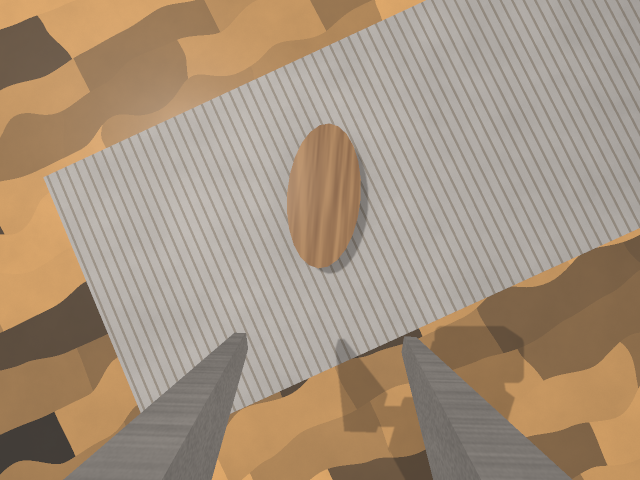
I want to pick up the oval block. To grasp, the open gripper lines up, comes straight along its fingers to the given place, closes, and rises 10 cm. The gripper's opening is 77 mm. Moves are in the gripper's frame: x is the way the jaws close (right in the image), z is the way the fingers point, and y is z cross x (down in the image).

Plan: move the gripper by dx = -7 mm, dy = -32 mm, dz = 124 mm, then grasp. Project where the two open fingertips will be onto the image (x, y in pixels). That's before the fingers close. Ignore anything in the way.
[275, 208] and [361, 209]

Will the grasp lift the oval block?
Yes
